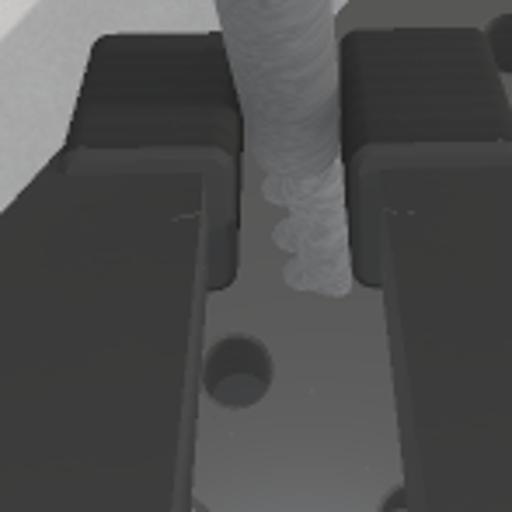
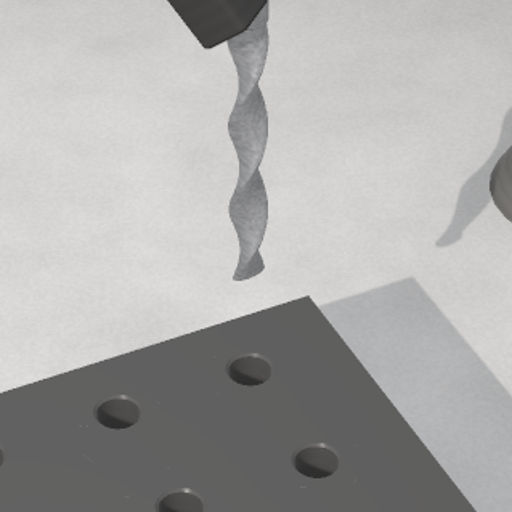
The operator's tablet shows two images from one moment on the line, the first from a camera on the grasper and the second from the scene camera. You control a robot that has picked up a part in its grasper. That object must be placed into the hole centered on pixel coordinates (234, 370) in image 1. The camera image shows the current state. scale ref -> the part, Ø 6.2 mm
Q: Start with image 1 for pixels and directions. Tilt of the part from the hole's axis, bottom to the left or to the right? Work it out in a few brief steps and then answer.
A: Bottom at [318, 276]
50 mm back along its center line: [293, 123]
If it were straight, that would be at [324, 97]
The difference has a component of 30.8 px to the left
At about 15.32 px/mm, that's 30.8 / 15.32 = 2.0 mm
Its back end leans asin(2.0 / 50) = 2° that way, so its bottom points to the right
Answer: right

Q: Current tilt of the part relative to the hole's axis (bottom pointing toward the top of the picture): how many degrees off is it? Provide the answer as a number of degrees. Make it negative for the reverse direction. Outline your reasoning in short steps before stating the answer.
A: Bottom at [318, 276]
50 mm back along its center line: [293, 123]
If it were straight, that would be at [324, 97]
The difference has a component of 25.5 px toward the bottom of the picture
At about 14.44 px/mm, that's 25.5 / 14.44 = 1.8 mm
Its back end leans asin(1.8 / 50) = 2° that way, so its bottom points toward the top of the picture
Answer: 2

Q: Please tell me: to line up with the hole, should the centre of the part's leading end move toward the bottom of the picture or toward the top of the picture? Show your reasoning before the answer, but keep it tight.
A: Bottom at [318, 276], hole at [234, 370]
Gap along the axis ≈ 28.8 mm
Pushed straight in, it lands at [316, 340]
Its miss has a component of 29.5 px toward the top of the picture
Scale that way ≈ 9.47 px/mm
Offset = 29.5 / 9.47 = 3.1 mm
Answer: down
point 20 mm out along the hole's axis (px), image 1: [227, 330]
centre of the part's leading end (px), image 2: [248, 272]
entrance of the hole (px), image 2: [250, 369]
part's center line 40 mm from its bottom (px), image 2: [247, 57]
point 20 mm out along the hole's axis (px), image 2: [251, 277]
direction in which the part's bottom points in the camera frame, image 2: [0.01, 0.80, 0.60]
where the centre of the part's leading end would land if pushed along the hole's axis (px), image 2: [246, 406]

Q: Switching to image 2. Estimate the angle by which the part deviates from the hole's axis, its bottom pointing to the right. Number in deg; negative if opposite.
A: 1
